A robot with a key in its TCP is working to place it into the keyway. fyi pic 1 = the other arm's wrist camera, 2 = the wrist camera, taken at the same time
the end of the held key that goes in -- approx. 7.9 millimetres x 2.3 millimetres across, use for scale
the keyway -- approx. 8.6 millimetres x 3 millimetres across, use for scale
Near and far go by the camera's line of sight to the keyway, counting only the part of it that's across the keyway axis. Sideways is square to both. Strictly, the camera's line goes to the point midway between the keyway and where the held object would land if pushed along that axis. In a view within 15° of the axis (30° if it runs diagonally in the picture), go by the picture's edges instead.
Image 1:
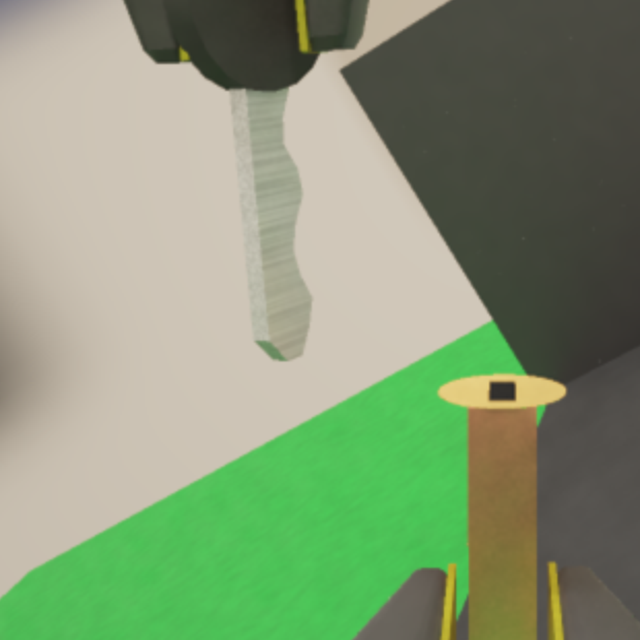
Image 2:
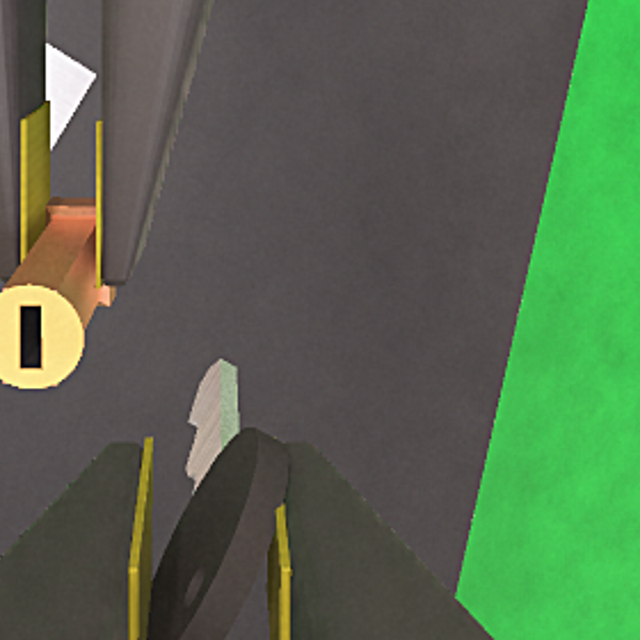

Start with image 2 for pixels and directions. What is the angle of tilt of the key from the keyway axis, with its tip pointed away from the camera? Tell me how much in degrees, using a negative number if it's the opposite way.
+4
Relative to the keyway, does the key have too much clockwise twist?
Yes.
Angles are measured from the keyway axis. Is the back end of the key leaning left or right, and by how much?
Right, 4°
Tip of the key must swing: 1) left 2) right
2
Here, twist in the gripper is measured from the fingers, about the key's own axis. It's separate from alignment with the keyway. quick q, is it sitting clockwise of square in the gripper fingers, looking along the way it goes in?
yes
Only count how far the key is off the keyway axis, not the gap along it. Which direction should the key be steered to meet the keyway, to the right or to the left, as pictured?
It should be steered to the left.
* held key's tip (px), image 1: (287, 357)
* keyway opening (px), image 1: (502, 391)
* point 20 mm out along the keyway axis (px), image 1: (502, 208)
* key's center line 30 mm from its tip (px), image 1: (262, 90)
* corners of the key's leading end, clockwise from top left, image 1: (272, 360), (286, 354), (302, 355), (288, 361)
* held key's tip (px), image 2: (212, 380)
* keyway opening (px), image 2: (30, 337)
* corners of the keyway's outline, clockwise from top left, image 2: (18, 304), (41, 305), (41, 369), (19, 368)
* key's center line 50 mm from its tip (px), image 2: (210, 604)
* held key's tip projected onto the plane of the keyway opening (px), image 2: (214, 370)
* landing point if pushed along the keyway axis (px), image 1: (287, 384)
